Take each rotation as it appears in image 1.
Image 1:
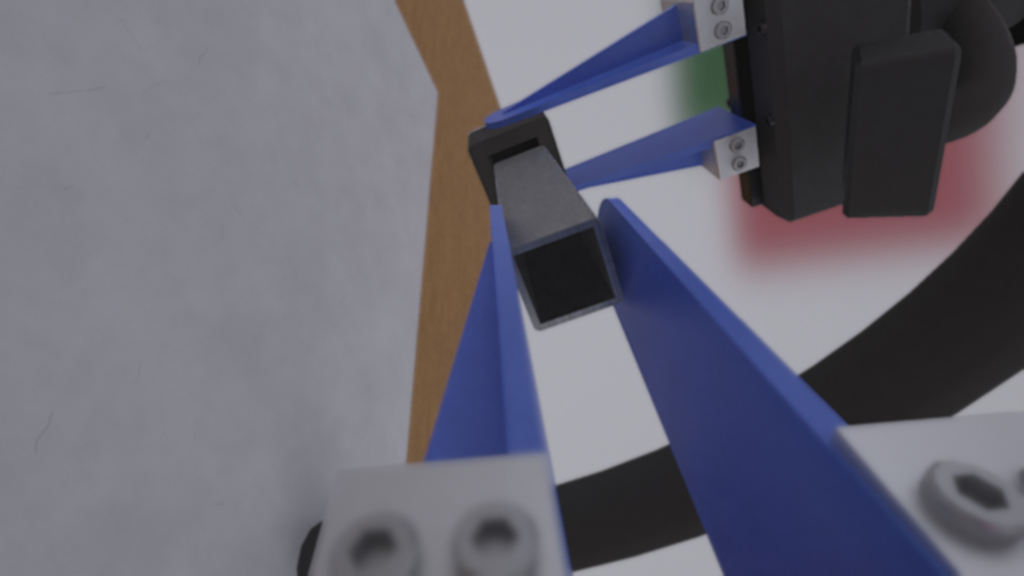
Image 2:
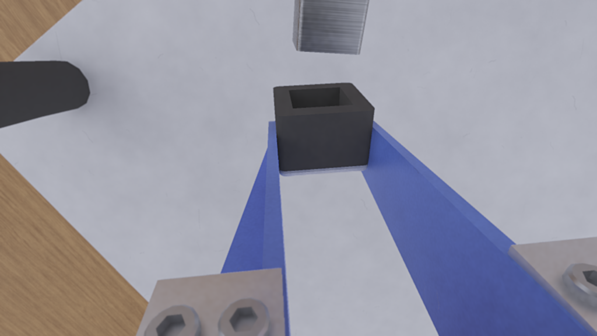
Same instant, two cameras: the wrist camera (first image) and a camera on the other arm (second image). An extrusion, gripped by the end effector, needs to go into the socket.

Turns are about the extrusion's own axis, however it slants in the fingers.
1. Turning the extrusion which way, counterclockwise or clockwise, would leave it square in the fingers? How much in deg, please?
Clockwise, 18 deg

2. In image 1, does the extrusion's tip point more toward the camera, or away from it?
Away

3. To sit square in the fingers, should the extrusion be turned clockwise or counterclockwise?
Clockwise
